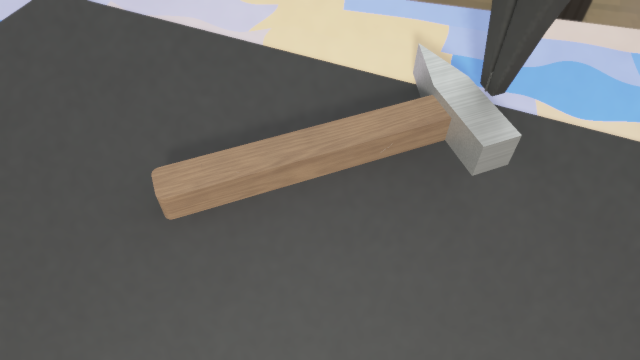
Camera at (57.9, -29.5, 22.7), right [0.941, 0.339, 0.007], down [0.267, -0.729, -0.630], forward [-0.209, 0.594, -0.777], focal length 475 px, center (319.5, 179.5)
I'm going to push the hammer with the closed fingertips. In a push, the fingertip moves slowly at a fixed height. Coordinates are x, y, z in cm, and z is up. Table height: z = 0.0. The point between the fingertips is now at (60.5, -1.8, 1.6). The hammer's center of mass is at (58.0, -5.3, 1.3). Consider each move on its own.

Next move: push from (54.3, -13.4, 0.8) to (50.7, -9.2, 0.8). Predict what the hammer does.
It slides, and turns clockwise by about 20° (seen from above).

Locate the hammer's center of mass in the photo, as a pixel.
(445, 116)

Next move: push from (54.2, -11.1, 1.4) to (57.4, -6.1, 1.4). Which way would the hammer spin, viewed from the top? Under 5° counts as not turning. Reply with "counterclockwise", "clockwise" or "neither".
clockwise

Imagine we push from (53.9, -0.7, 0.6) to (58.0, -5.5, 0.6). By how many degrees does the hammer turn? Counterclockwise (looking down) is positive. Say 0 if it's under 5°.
0

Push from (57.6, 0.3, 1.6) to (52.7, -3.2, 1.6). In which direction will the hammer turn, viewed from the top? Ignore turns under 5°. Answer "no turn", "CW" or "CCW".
CCW

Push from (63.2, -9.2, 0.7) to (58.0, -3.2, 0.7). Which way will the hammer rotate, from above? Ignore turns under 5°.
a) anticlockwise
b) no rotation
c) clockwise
a

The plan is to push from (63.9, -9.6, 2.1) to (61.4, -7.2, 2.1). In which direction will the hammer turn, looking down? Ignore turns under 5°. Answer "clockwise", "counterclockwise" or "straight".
straight

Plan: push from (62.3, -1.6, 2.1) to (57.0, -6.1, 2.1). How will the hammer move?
It slides along with almost no turn.
